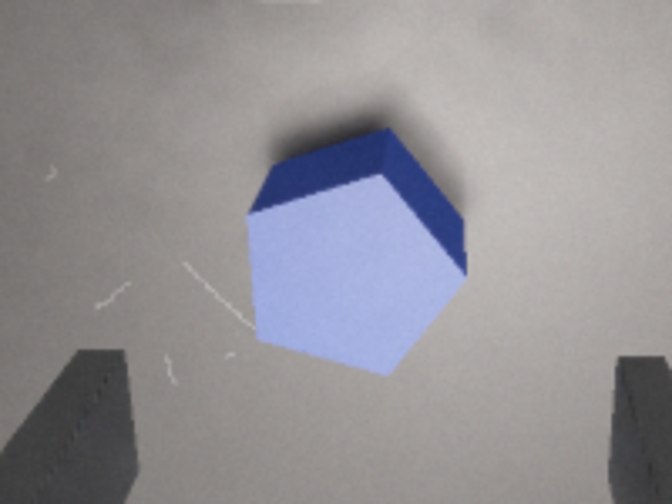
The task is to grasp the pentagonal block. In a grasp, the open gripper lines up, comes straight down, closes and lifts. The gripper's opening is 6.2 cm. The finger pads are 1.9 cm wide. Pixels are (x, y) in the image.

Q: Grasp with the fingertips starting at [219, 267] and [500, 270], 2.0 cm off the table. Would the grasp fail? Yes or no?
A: No
